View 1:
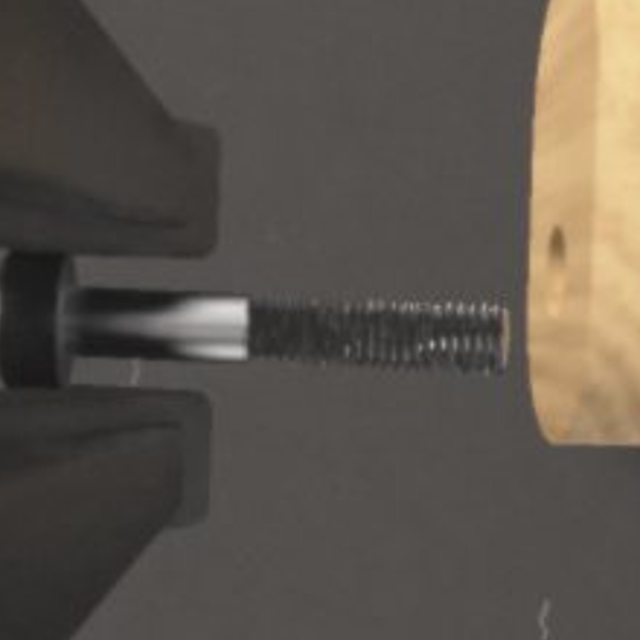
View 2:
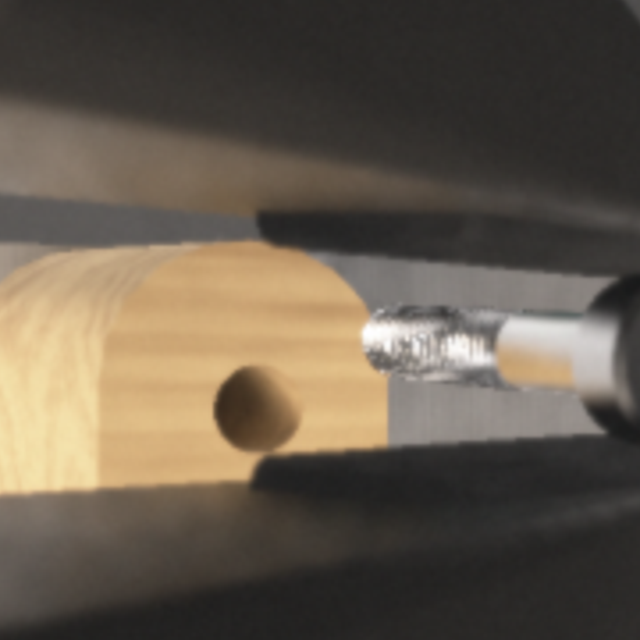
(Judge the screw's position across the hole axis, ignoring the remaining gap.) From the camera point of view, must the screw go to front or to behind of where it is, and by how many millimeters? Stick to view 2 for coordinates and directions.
To front, 8.0 mm
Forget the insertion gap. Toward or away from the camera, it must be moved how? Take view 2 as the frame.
Toward the camera
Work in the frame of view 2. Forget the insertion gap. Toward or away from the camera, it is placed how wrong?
Too far away from the camera
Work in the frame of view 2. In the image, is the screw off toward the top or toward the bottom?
Top
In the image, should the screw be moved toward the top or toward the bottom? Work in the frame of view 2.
Bottom
